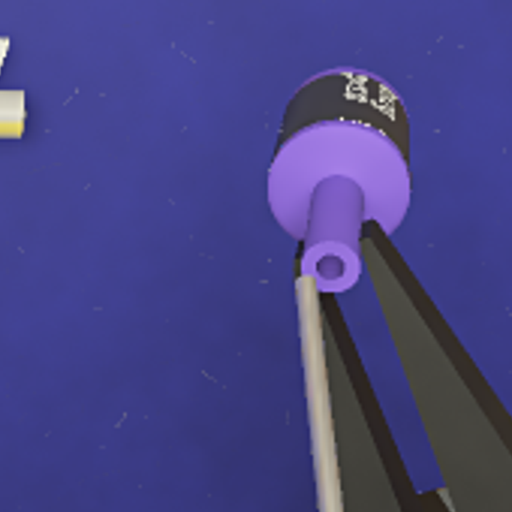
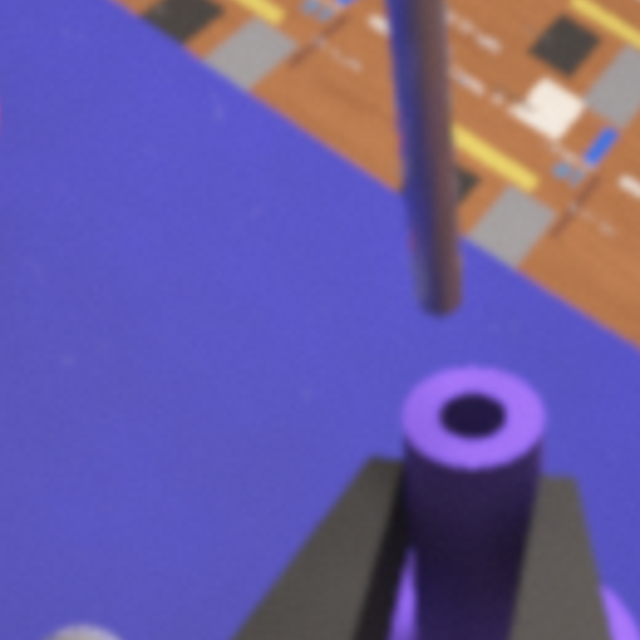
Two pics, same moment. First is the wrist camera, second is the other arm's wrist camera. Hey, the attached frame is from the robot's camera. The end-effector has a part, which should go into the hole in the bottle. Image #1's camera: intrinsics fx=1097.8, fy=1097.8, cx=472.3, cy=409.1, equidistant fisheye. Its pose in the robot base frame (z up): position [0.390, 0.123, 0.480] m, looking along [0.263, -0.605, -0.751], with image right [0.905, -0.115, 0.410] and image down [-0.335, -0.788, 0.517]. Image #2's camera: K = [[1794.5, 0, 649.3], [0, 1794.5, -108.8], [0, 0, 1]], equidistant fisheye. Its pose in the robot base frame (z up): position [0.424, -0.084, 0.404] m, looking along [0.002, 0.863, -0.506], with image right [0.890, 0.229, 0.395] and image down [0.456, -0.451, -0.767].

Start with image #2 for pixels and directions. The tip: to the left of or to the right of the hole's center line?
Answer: Left
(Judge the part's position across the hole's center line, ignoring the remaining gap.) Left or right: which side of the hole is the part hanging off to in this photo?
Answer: left
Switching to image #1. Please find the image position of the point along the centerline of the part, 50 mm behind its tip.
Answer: [330, 508]
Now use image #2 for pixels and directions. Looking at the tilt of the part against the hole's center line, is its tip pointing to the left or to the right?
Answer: Right
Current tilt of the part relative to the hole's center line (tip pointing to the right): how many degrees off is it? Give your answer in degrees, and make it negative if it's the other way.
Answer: 2
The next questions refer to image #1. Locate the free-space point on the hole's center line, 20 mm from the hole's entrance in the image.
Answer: [325, 321]
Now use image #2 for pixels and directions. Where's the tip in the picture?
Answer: [439, 295]
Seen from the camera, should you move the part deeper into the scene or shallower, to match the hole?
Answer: Shallower
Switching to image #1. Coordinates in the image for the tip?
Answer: [305, 282]
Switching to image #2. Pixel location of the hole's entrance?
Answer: [473, 415]
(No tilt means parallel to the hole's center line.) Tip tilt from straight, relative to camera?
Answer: 19° away from the camera.
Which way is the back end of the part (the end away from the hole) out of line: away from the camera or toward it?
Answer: Toward it
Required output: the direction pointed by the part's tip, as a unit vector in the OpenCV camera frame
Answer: [-0.05, 0.68, 0.73]
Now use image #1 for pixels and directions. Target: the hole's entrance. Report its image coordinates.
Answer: [330, 267]
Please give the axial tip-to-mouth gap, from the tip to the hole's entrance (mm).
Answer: 10 mm
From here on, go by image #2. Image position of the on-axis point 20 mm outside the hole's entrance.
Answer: [470, 232]
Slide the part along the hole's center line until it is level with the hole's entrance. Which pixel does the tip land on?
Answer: [441, 382]
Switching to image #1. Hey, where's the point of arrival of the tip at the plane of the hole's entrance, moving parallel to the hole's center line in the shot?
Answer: [309, 256]
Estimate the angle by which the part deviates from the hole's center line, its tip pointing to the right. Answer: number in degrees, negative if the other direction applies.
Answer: -10
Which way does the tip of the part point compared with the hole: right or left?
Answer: Left
